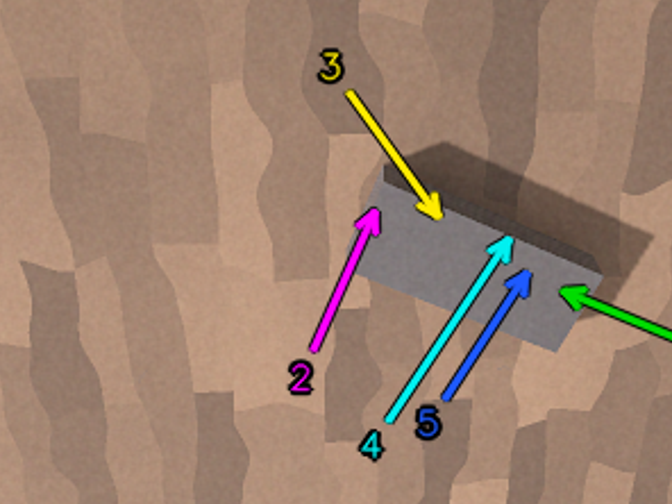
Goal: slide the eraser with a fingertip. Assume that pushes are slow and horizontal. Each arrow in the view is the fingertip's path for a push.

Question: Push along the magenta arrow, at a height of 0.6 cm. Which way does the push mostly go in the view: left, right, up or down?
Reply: up

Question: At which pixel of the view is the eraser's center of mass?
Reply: (473, 262)

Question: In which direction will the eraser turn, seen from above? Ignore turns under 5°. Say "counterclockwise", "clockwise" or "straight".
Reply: clockwise
